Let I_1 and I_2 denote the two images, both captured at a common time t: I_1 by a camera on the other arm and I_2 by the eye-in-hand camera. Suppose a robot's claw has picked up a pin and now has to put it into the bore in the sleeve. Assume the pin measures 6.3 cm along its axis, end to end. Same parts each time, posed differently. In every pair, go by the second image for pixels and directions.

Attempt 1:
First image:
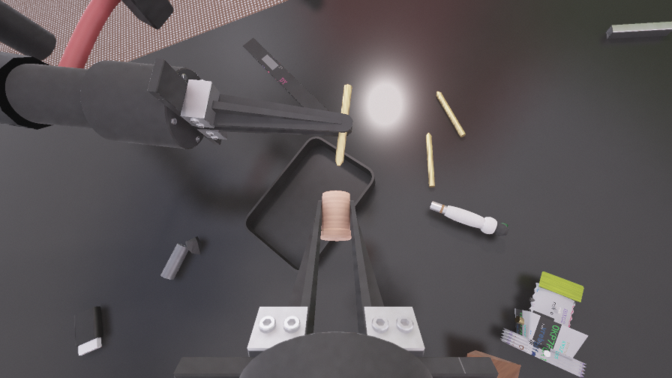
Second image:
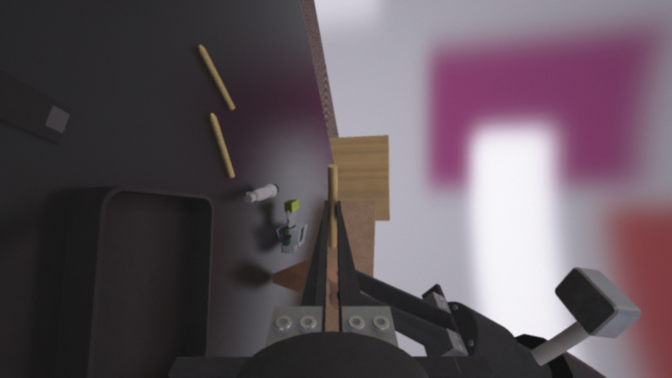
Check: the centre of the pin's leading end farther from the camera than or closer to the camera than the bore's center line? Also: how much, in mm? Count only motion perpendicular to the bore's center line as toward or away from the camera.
2 mm farther

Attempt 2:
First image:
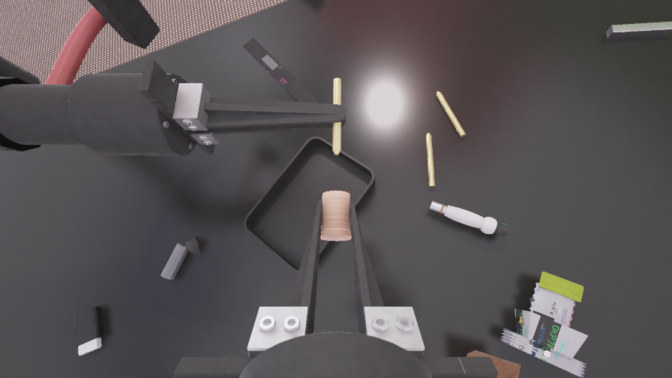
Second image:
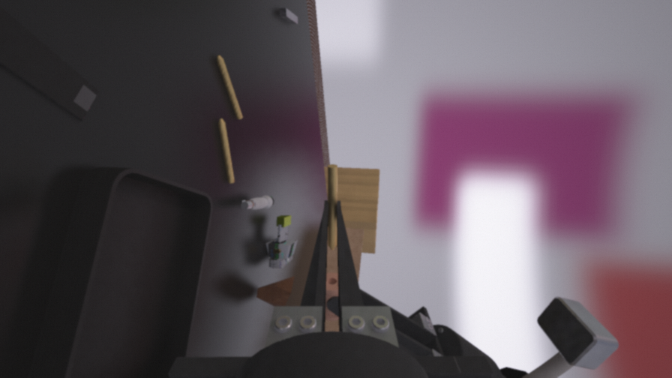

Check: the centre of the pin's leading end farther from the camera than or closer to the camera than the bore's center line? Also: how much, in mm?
0 mm

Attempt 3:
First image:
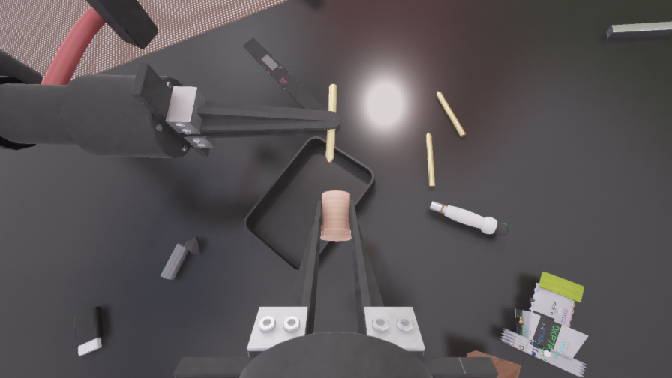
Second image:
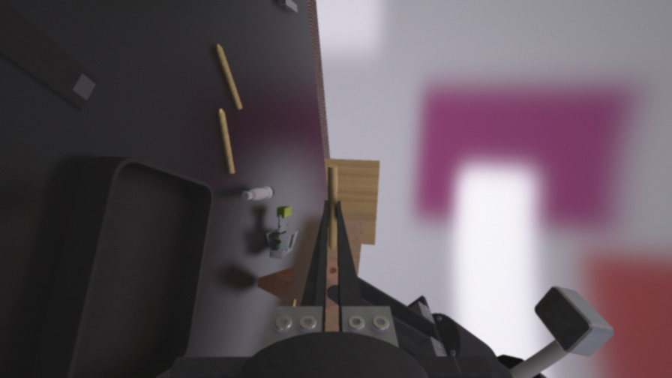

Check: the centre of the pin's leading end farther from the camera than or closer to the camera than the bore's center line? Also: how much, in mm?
5 mm closer

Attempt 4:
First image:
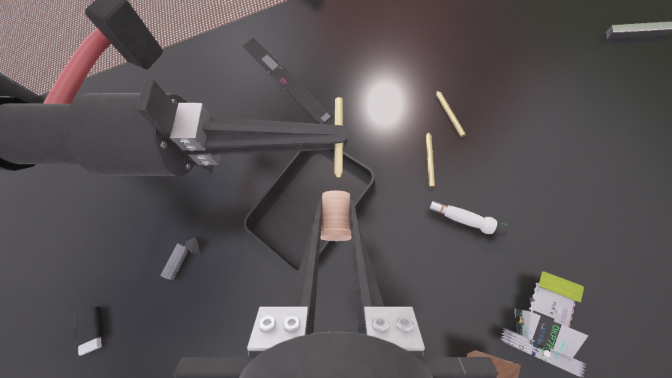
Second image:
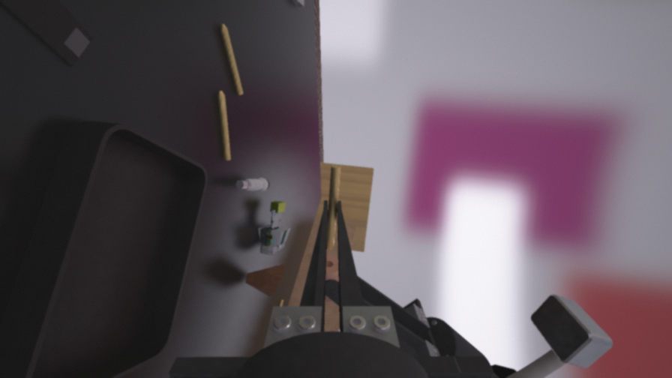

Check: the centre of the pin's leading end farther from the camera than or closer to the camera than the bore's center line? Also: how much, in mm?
1 mm farther

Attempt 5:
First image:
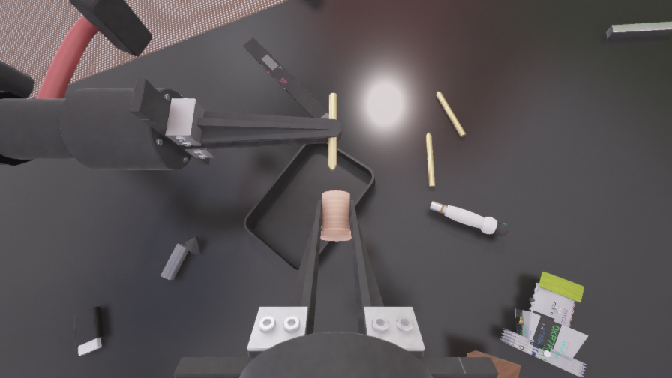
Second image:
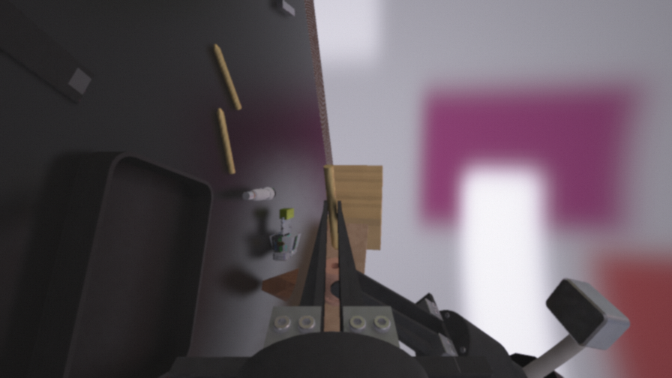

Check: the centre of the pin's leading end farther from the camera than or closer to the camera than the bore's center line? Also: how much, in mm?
3 mm closer

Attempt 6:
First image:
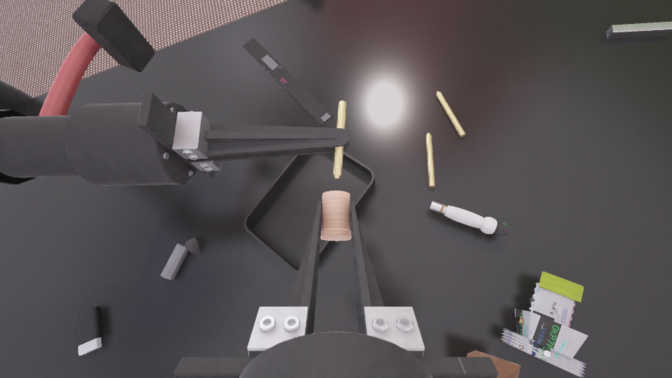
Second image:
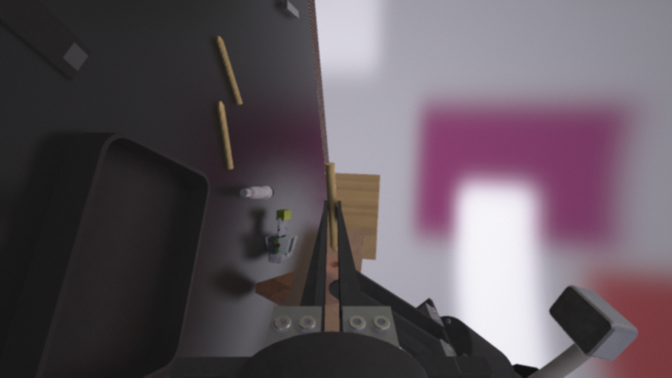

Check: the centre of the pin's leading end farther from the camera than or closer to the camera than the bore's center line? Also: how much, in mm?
0 mm
